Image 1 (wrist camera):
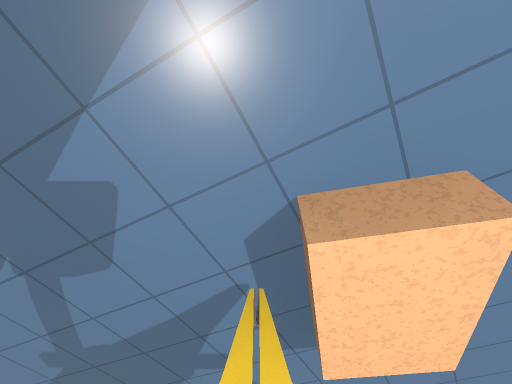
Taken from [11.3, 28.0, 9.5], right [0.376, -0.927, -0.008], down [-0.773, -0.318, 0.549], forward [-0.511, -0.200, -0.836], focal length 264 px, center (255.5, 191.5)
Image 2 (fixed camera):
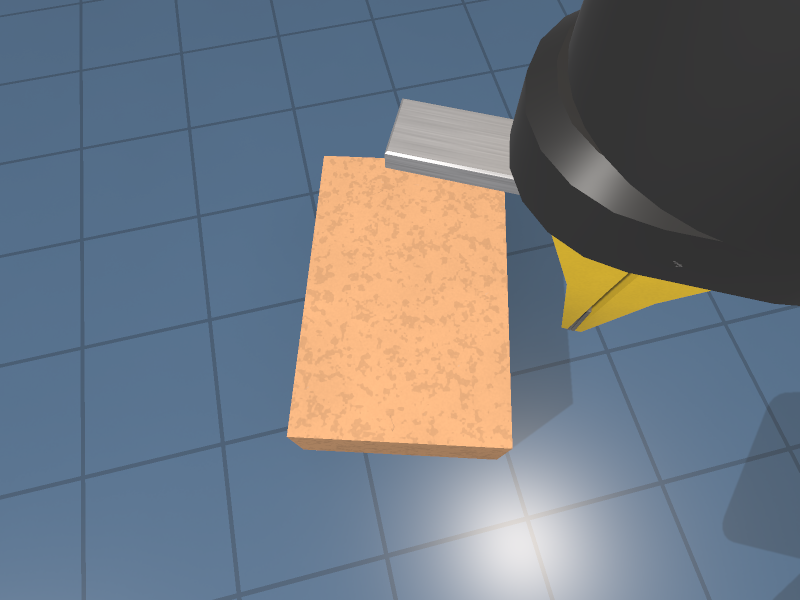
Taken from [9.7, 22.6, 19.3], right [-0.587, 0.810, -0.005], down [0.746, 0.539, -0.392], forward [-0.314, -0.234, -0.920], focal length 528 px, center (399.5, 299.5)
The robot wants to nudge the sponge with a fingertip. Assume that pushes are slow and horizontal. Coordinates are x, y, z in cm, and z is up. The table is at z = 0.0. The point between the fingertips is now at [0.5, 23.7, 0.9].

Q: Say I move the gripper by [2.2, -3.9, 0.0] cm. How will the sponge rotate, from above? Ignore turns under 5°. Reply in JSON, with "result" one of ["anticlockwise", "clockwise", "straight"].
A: {"result": "straight"}
